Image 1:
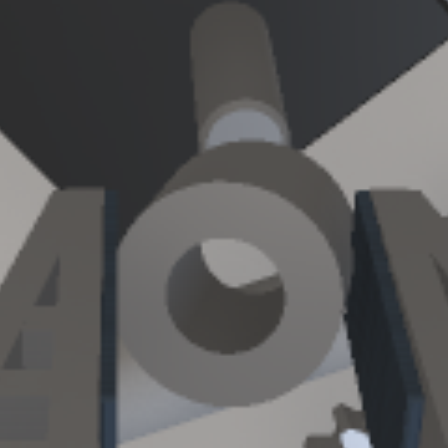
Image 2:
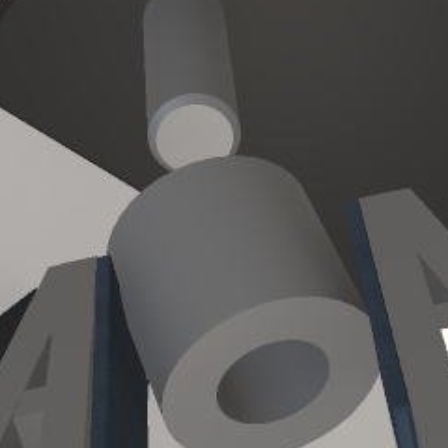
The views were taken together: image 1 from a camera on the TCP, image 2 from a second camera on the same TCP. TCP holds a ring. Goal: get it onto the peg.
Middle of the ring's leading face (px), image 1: x=253, y=241
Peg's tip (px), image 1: x=244, y=144
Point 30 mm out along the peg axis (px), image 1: x=265, y=286
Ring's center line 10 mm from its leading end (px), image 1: x=239, y=269
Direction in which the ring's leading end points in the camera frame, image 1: [0.20, -0.28, 0.94]
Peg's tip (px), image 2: x=194, y=139
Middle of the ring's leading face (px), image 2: x=208, y=238
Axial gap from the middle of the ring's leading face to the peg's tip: 20.8 mm
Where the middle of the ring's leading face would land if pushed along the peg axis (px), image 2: x=198, y=134
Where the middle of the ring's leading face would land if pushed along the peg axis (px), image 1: x=240, y=148

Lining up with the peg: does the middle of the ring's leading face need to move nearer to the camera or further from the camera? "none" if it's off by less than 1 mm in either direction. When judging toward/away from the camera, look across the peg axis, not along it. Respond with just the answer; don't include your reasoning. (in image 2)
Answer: none

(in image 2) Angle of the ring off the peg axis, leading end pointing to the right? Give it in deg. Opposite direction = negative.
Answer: -13

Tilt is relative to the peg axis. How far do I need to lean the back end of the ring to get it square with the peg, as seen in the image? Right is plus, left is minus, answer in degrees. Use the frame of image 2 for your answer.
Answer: -13°

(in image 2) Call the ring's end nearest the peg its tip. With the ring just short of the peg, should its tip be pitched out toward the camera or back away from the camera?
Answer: Back away from the camera
